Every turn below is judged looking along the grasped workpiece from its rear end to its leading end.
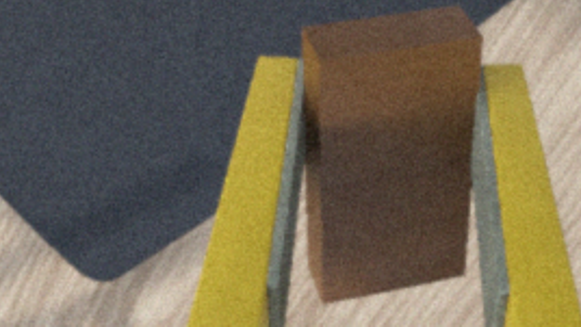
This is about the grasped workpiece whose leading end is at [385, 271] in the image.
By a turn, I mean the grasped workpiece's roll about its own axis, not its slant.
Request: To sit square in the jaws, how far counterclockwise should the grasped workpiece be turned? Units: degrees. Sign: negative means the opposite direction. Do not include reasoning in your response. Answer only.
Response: -18

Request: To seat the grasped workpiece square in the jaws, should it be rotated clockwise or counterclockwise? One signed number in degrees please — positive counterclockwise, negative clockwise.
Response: -18
